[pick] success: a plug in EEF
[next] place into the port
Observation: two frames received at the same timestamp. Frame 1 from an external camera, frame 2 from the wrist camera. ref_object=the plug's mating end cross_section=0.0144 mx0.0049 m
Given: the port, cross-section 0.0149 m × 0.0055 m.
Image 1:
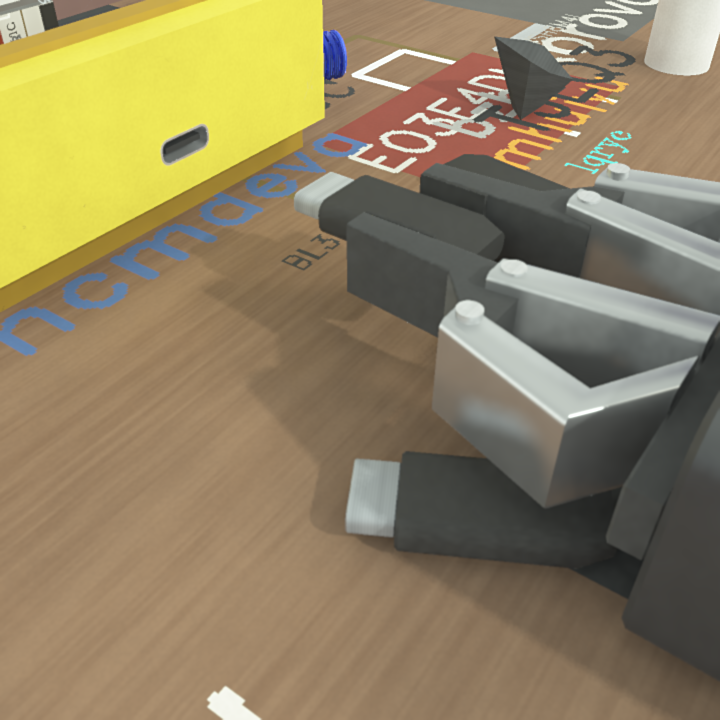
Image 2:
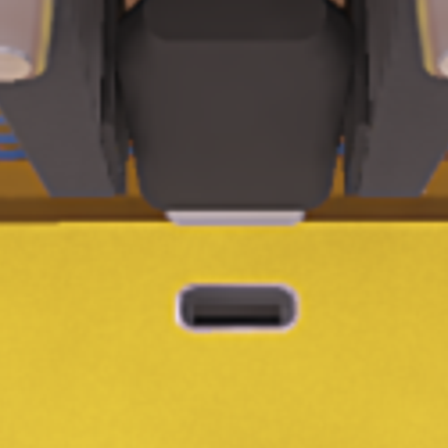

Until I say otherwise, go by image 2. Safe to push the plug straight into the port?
Yes. It's lined up and straight, so push it straight in.
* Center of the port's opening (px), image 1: (185, 144)
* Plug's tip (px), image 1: (313, 191)
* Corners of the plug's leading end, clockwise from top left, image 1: (292, 193), (333, 169), (333, 188), (293, 213)
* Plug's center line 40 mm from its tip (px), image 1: (469, 249)
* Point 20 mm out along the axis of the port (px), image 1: (245, 166)
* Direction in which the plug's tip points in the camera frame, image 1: [-0.81, -0.39, 0.45]
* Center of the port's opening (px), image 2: (237, 307)
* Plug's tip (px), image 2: (235, 204)
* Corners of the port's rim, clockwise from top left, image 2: (179, 287), (294, 287), (295, 327), (179, 328)
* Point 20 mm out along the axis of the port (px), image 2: (237, 261)
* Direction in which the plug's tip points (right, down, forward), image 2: [0.01, 0.20, 0.98]
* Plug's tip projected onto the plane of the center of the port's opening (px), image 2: (236, 308)
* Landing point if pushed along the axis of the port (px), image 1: (185, 143)
